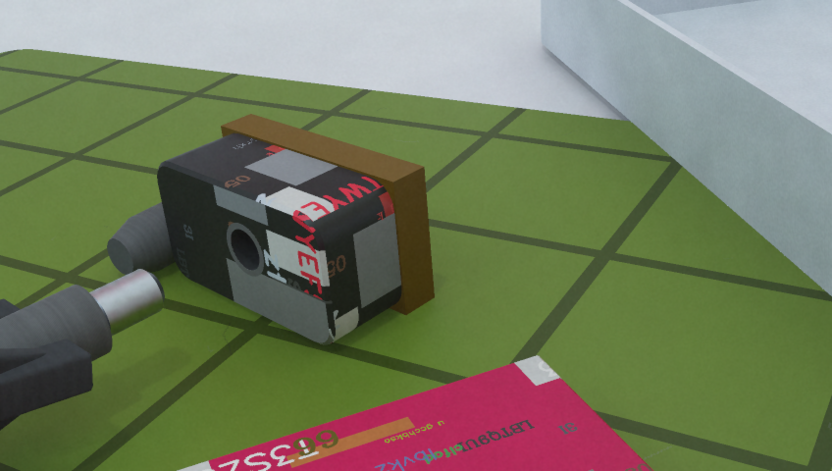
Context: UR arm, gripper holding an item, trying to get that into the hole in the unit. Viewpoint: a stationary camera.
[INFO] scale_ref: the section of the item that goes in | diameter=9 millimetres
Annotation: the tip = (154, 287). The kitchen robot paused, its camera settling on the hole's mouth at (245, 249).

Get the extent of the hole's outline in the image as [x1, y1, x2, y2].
[231, 229, 259, 270]
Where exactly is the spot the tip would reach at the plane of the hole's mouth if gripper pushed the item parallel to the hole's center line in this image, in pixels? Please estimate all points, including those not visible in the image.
(244, 243)
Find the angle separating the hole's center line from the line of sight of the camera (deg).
60.0
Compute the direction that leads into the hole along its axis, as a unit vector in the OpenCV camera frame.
[0.68, -0.38, 0.62]
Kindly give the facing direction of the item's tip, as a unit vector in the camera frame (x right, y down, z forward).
[0.68, -0.38, 0.62]
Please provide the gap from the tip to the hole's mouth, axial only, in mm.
21.8
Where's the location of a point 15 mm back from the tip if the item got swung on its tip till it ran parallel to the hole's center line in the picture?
(85, 321)
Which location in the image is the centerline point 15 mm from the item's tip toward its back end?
(85, 321)
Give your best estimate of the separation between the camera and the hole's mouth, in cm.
21.4 cm
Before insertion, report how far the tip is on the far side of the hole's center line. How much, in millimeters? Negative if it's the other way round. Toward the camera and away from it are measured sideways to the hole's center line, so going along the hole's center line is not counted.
-1.0
